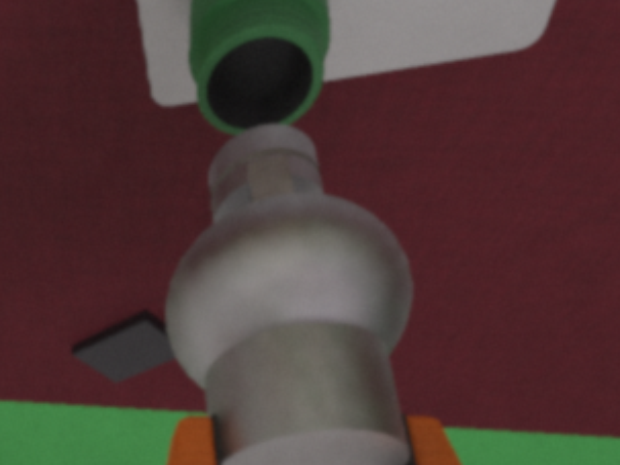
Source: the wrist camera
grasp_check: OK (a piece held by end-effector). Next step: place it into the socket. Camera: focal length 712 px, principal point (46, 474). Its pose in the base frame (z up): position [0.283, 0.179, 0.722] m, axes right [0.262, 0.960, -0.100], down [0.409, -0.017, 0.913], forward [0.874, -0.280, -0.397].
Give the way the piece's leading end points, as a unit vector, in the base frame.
[-0.04, -0.09, -0.99]

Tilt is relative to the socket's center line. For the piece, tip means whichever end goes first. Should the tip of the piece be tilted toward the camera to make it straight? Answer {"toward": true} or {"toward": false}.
{"toward": false}

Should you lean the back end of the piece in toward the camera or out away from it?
toward

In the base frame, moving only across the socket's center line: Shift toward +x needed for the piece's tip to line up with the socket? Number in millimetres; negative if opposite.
0.0

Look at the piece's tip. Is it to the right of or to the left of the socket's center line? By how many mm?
Left, 0.1 mm
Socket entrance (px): (258, 86)
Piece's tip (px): (260, 165)
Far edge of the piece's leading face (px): (261, 200)
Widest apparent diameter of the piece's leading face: 105 px
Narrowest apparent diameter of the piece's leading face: 71 px
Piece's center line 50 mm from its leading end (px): (291, 365)
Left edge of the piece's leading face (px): (210, 176)
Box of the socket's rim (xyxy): [206, 37, 313, 129]
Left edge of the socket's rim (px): (206, 95)
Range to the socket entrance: 19.2 cm
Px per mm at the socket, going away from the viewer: 3.8
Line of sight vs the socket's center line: 38 degrees
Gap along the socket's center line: 24.4 mm
